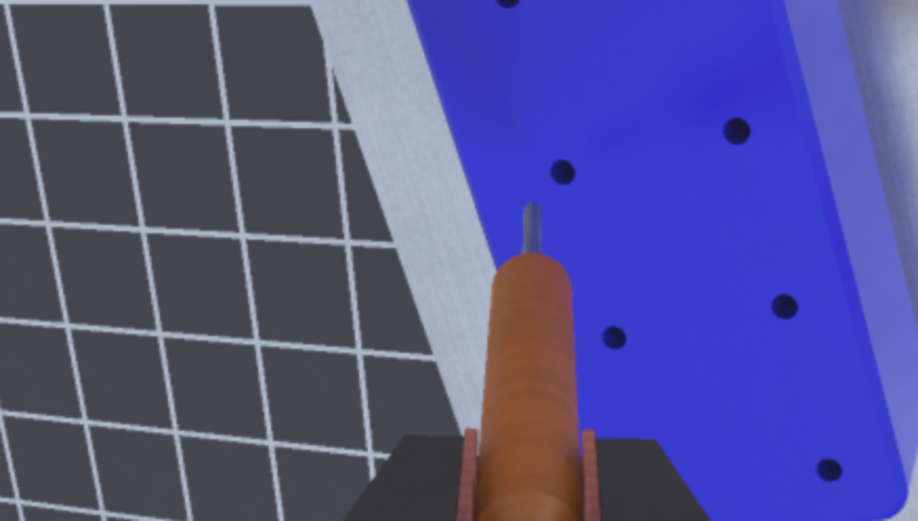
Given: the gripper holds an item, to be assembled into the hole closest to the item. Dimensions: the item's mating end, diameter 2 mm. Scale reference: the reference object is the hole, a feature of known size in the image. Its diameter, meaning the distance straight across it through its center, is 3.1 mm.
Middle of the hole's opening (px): x=562, y=172
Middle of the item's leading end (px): x=532, y=202
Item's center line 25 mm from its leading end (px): x=531, y=286
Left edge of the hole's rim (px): x=550, y=171
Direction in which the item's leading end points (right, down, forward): [0.02, -0.42, 0.91]
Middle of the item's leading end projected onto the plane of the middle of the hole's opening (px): x=562, y=173
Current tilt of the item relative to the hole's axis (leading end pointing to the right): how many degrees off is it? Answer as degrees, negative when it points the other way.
-18
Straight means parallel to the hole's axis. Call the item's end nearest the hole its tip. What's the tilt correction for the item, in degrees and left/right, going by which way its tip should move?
18° right
